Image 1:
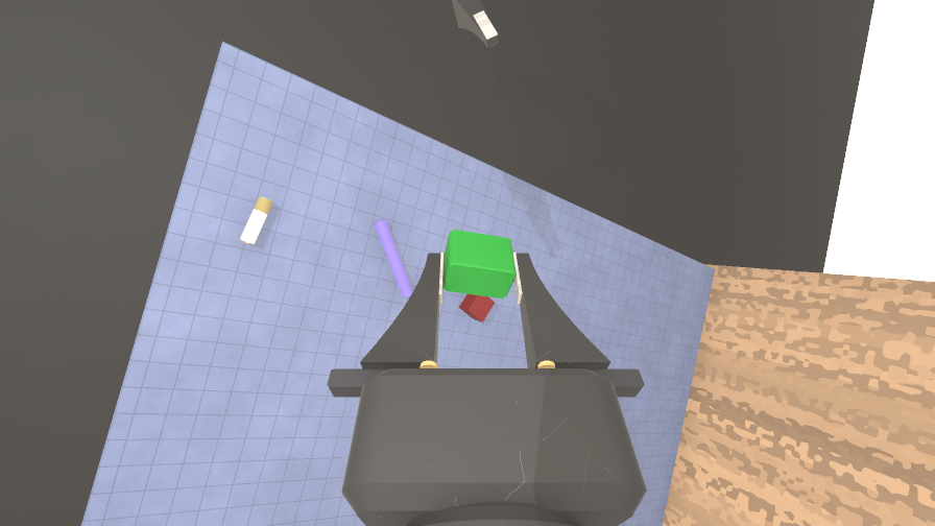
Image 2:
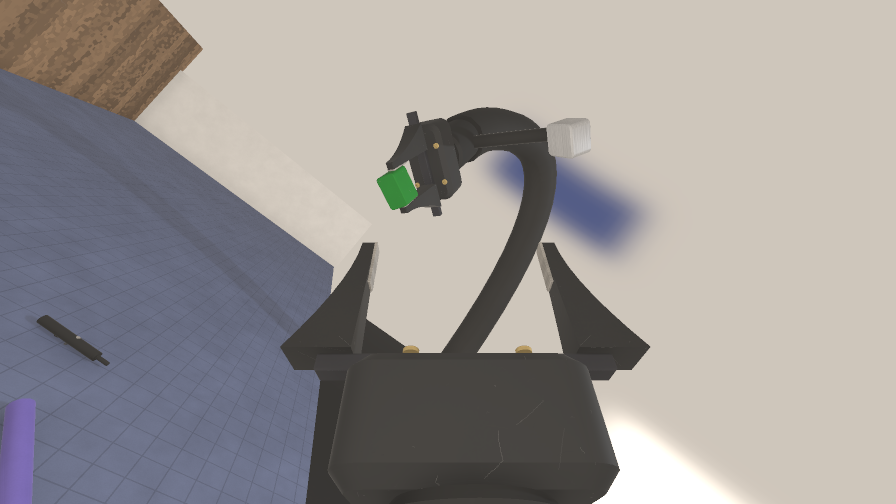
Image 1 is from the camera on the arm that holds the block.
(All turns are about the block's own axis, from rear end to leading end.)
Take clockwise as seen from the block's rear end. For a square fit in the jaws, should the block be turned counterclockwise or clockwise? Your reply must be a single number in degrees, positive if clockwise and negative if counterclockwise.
-12
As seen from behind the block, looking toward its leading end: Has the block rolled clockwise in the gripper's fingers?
Yes
